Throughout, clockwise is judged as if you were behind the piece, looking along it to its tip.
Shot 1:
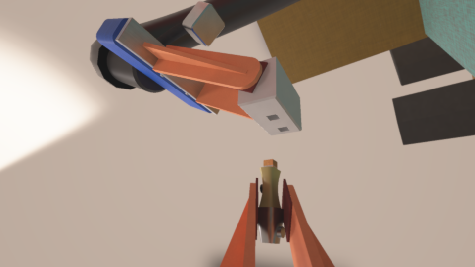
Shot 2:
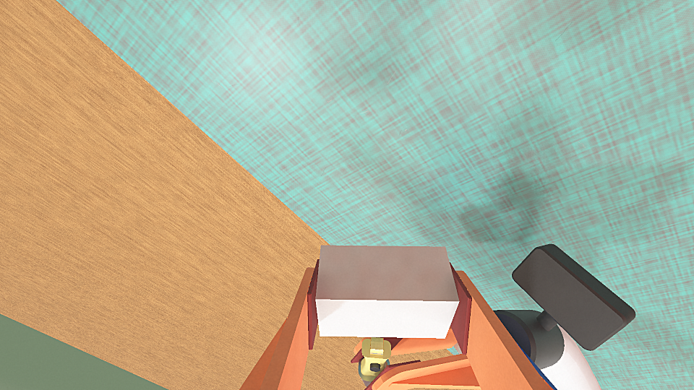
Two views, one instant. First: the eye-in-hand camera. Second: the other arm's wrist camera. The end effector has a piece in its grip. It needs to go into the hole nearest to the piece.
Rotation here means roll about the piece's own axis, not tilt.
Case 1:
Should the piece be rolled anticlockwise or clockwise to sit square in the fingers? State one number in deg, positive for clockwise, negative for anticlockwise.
31
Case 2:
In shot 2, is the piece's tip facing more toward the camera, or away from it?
Toward
